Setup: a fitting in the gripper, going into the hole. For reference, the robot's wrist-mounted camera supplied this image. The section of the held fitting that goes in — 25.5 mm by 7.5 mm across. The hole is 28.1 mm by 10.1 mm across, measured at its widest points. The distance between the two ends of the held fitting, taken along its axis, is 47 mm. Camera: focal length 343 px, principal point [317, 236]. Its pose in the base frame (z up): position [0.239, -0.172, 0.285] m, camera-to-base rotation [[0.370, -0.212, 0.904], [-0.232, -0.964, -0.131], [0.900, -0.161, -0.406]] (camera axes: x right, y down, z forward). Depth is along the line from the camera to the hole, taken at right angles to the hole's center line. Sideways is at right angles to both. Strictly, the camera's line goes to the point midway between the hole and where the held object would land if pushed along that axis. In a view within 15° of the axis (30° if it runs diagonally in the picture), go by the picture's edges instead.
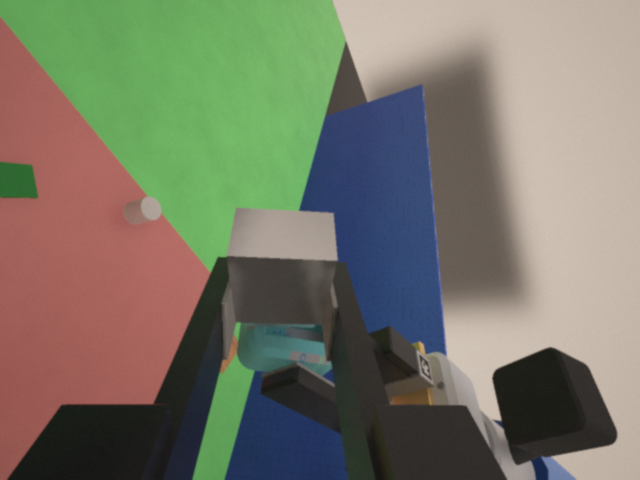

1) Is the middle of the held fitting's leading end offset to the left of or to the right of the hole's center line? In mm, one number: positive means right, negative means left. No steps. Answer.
-8.5
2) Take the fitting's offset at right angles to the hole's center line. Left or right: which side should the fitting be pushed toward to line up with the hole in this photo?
right
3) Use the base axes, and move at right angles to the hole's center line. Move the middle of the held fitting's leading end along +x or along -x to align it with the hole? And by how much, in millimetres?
+x, 6.5 mm
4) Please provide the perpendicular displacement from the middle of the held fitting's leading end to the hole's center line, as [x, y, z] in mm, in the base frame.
[6.5, -4.7, 6.8]
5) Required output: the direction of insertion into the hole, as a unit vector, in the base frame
[0.34, -0.59, -0.73]
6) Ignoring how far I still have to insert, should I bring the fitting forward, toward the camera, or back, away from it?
I should bring it back.
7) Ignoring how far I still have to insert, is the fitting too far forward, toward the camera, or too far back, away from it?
It's too far forward.
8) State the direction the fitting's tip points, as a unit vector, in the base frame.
[0.48, -0.72, -0.50]
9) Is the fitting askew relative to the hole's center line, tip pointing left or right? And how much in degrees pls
right, 15°
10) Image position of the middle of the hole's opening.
[302, 325]
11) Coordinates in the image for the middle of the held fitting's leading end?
[279, 318]
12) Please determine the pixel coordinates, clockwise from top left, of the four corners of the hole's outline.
[268, 307], [333, 320], [335, 343], [266, 332]
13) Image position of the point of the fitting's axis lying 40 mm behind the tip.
[283, 248]
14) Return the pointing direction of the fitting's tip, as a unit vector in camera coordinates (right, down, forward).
[-0.11, 0.67, 0.73]
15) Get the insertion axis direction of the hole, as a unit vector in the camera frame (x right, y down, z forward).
[-0.40, 0.61, 0.68]
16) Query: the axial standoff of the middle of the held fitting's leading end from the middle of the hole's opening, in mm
4.2 mm
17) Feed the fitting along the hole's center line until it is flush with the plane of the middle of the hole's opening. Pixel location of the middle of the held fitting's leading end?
[276, 322]
